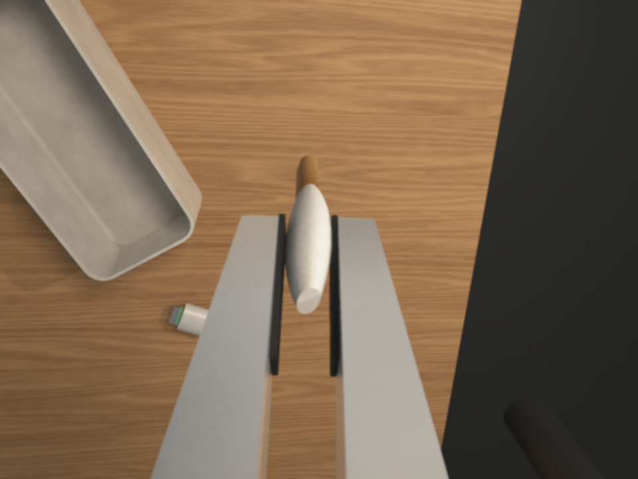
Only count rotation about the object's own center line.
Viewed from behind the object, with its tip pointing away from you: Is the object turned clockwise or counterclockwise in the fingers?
clockwise
